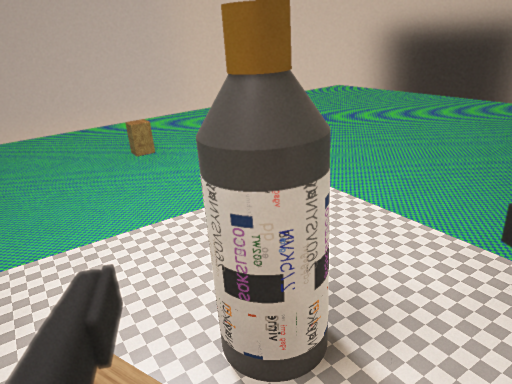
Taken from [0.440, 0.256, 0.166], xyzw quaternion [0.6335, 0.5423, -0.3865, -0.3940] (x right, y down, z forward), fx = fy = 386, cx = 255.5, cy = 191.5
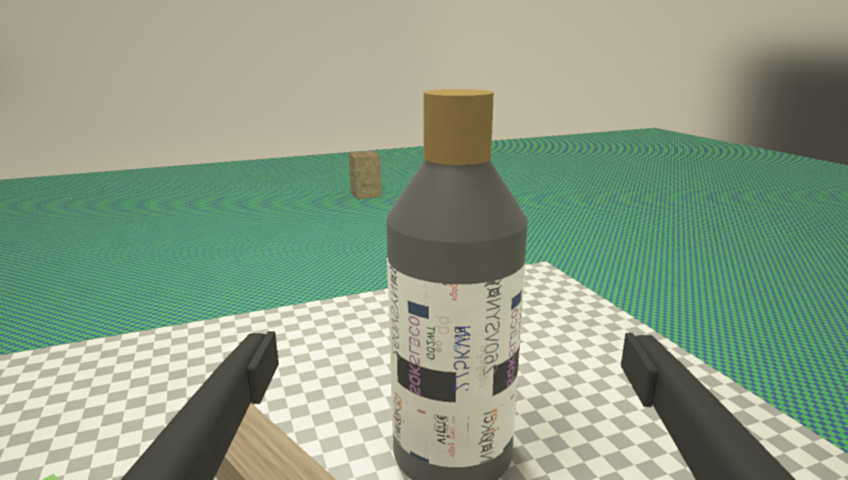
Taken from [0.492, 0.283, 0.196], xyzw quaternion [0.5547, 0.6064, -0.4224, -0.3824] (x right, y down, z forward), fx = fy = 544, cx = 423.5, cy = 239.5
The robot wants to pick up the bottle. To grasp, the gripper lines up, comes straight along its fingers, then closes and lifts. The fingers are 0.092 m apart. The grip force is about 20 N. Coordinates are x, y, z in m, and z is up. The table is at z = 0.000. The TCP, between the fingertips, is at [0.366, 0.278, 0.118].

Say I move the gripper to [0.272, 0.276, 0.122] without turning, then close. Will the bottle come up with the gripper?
Yes.

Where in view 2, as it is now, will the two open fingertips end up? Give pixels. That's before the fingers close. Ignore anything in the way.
[346, 221] and [563, 222]
